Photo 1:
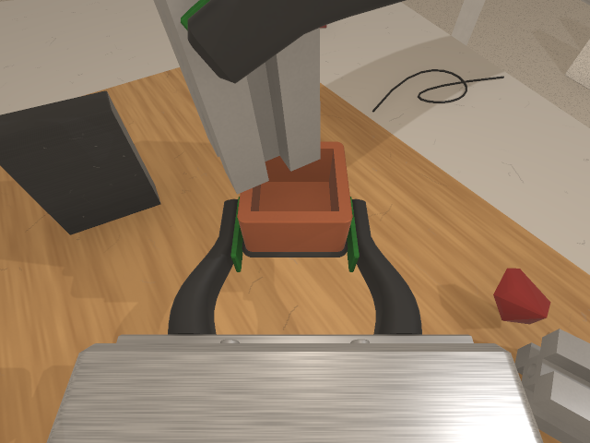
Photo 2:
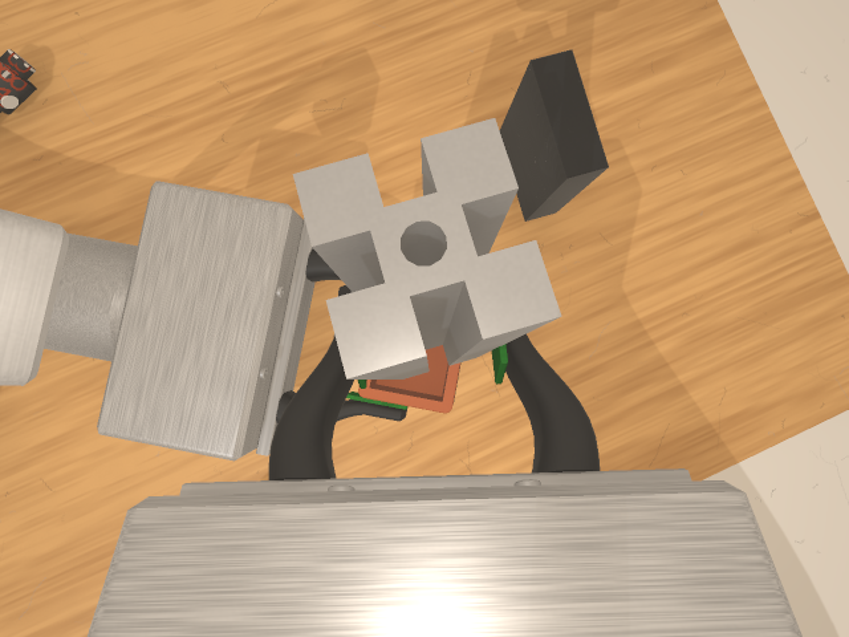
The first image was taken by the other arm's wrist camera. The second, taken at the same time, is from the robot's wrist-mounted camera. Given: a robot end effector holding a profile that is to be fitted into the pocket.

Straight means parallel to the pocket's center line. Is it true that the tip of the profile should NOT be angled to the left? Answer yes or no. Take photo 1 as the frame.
no
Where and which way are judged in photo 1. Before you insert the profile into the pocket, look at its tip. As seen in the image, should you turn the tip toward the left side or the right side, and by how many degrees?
The left side, 4.2 degrees
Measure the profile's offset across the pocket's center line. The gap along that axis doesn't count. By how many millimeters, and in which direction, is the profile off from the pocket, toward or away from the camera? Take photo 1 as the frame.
5.4 mm away from the camera
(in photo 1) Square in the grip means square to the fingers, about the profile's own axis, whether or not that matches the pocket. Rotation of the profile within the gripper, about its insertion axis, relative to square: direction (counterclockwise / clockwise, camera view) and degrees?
counterclockwise, 14.4°
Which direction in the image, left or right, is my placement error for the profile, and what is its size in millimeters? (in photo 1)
Left, 11.2 mm
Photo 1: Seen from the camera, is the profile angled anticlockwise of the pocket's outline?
Yes
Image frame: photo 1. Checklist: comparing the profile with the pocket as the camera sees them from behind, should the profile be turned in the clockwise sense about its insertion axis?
Yes
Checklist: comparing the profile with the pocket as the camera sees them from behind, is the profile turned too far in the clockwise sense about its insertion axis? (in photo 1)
No
